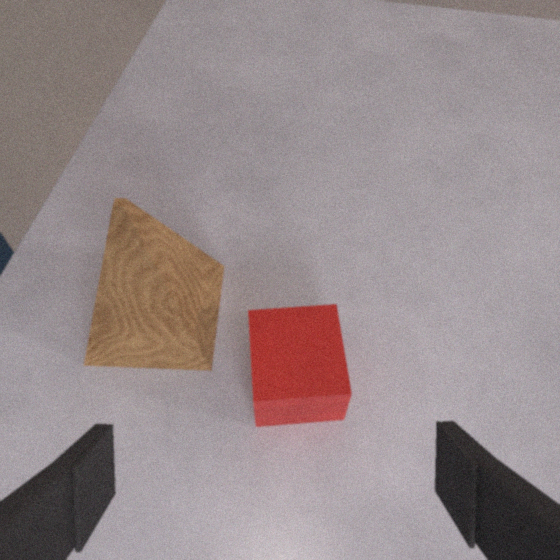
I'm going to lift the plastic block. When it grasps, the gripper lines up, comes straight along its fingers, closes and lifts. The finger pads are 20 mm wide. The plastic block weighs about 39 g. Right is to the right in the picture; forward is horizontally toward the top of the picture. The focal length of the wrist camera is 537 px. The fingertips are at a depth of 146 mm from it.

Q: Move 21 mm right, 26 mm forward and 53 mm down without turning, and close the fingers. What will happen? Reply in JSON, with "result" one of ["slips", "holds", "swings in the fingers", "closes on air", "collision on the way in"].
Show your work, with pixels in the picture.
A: Open fingertips: (216, 429) and (444, 427)
Their height above the table: 21 mm
Way in: clear.
Between the pads: nothing. They close 1 mm short of it.
Answer: {"result": "closes on air"}

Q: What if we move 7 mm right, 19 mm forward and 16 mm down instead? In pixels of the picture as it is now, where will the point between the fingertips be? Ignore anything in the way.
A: (297, 413)

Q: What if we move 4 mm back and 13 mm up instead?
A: (275, 457)

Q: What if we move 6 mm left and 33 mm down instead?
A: (258, 487)

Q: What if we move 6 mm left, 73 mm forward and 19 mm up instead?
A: (258, 209)

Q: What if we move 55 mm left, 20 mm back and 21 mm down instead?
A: (80, 551)

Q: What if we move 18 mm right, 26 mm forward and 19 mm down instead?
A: (331, 394)

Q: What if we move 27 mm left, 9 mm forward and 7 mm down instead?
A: (183, 435)

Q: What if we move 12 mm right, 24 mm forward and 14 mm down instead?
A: (314, 395)
